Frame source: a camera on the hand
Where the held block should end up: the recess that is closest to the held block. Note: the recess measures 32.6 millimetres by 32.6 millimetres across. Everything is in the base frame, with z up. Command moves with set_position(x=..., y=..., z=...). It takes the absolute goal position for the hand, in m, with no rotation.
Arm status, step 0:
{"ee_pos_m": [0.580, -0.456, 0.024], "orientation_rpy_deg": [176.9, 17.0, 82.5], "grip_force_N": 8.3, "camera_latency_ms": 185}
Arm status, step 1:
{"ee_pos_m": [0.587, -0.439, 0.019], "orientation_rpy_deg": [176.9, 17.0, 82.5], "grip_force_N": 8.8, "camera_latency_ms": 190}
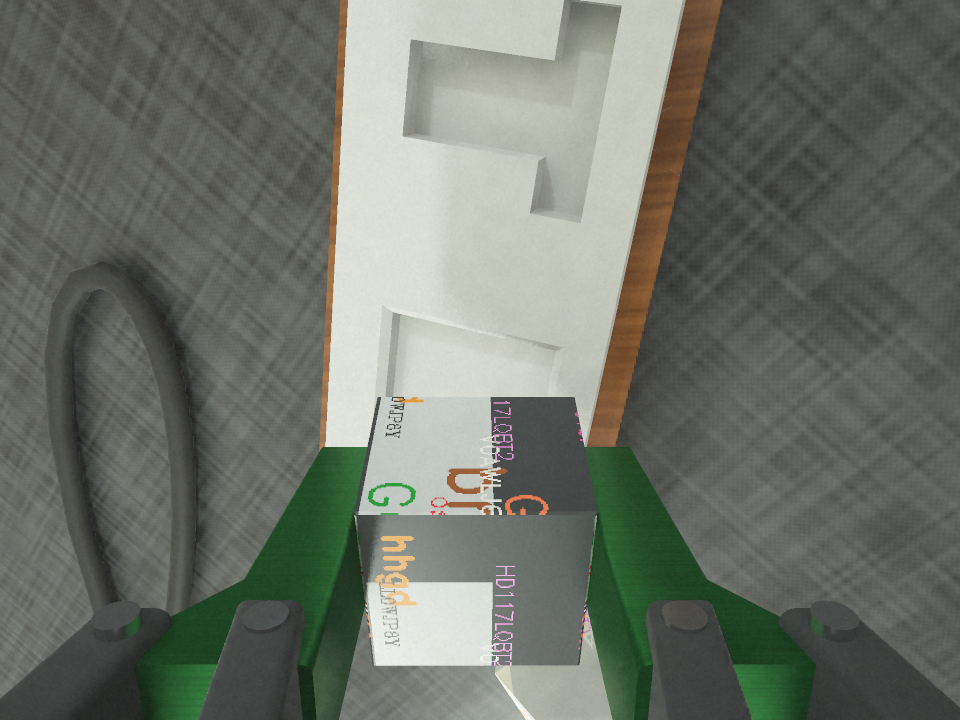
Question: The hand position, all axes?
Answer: [0.587, -0.439, 0.019]
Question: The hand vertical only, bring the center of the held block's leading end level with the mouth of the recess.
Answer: set_position(x=0.587, y=-0.439, z=0.002)
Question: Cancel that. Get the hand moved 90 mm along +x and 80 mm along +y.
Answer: set_position(x=0.677, y=-0.359, z=0.019)
